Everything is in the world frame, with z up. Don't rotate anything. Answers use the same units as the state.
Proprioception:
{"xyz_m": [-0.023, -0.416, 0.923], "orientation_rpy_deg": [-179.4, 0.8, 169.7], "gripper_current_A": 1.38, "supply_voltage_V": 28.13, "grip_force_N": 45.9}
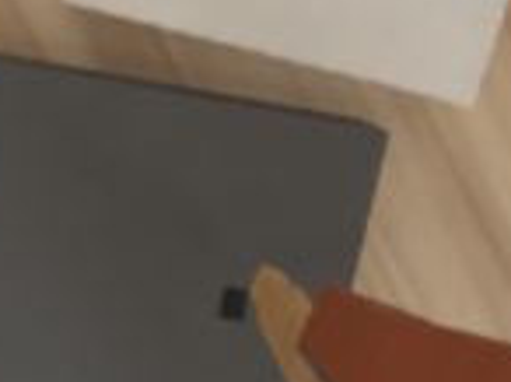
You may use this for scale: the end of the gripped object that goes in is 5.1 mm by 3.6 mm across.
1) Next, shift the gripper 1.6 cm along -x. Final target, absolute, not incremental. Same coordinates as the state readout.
[-0.039, -0.416, 0.923]
